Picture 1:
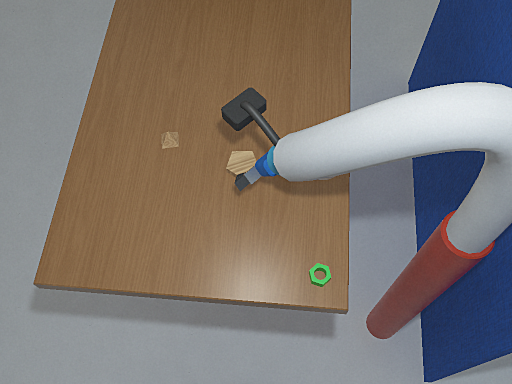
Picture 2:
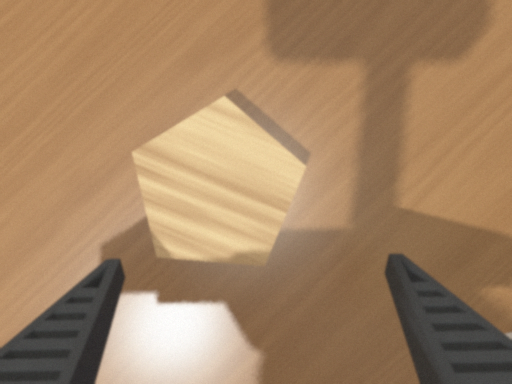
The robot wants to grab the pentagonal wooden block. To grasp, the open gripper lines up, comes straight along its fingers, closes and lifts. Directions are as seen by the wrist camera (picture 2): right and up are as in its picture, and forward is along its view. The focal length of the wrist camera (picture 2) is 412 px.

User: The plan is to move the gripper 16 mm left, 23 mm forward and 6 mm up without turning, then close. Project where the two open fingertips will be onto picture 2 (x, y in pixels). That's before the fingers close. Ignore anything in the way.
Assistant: (99, 239) and (321, 235)

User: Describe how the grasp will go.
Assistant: It's held firmly, and lifts cleanly.

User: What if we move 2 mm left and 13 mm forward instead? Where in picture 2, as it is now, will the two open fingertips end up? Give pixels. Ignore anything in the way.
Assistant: (130, 261) and (369, 256)

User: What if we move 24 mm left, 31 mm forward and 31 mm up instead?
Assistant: (84, 169) and (295, 165)
